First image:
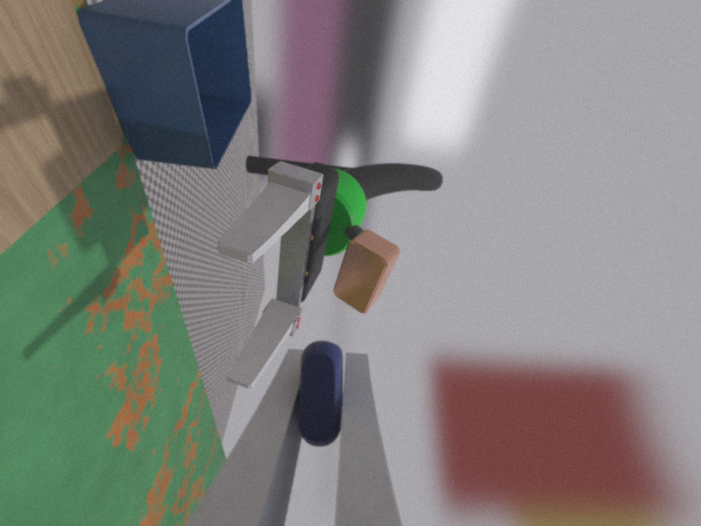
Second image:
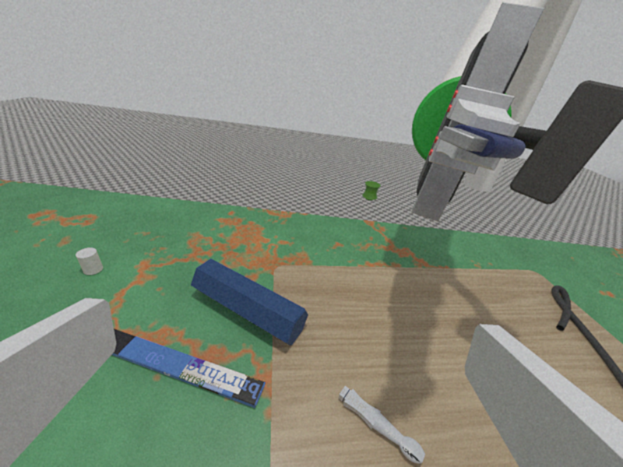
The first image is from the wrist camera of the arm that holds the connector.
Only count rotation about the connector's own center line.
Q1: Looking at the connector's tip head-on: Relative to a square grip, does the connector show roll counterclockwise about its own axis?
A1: no
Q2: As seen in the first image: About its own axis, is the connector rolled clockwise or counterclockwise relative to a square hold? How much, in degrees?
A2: counterclockwise, 4°
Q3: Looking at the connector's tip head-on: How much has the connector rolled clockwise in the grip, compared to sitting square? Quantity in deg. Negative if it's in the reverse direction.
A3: +4
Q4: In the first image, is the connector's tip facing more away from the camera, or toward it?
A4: away
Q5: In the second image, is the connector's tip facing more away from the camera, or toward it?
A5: toward
